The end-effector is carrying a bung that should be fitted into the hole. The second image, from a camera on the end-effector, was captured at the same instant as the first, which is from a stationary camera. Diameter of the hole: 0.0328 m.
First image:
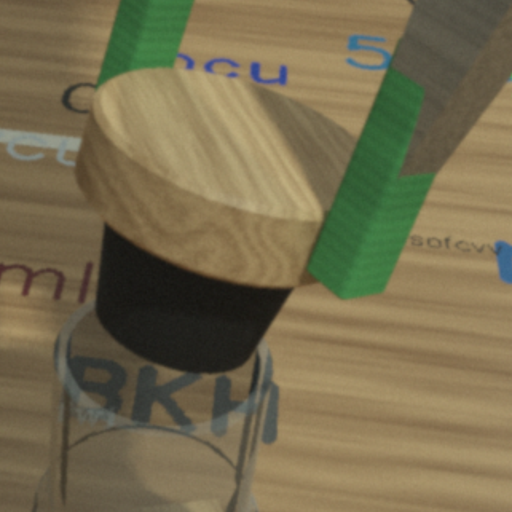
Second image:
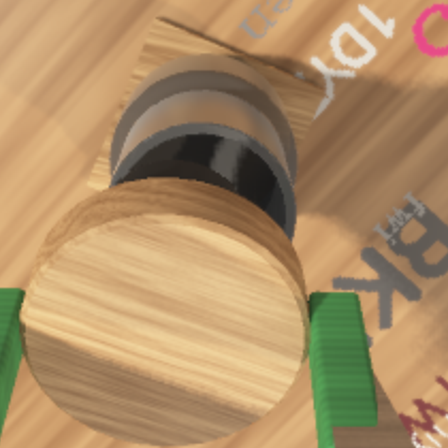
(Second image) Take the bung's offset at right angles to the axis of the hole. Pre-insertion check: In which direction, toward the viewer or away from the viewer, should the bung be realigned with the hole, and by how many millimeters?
Away from the viewer, 1.8 mm

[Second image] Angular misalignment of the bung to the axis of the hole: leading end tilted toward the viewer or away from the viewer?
Toward

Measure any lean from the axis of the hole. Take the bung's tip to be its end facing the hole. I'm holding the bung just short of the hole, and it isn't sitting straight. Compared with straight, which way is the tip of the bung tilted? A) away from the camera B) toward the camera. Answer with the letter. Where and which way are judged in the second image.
B
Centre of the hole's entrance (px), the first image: (163,355)
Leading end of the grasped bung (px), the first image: (174,322)
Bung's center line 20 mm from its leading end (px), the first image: (212,216)
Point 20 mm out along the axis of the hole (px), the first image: (173,262)
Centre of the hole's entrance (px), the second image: (200,216)
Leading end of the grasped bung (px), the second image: (174,224)
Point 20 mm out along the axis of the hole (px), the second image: (199,250)
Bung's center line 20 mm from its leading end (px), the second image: (169,288)
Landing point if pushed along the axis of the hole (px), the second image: (177,205)
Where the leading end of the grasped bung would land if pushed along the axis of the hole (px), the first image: (168,376)

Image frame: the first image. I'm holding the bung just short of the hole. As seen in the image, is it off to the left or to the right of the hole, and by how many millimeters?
To the right, 1.3 mm

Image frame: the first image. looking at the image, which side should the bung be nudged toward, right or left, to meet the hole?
left
